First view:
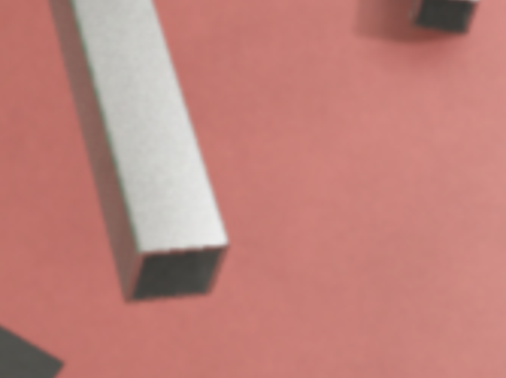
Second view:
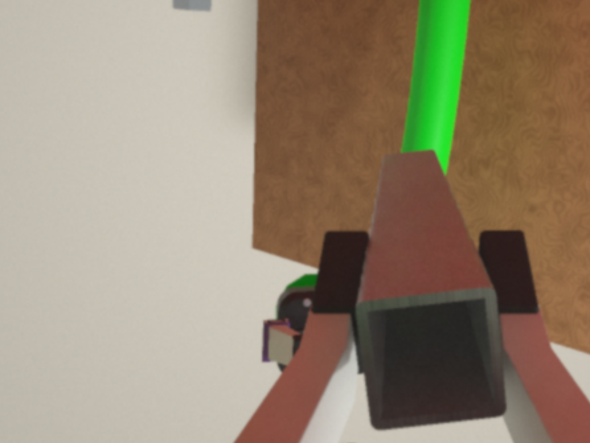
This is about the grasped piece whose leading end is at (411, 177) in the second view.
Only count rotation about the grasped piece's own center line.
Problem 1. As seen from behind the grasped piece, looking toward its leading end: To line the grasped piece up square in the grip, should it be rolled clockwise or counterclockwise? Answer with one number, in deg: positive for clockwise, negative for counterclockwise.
+6
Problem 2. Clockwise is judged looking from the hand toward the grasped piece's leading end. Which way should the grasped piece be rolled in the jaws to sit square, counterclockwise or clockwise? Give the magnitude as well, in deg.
Clockwise, 6 deg
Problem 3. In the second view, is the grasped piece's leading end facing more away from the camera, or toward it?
Away
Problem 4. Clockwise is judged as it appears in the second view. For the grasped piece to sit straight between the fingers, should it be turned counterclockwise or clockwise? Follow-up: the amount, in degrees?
Clockwise, 6 deg
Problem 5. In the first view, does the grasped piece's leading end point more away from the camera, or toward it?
Toward
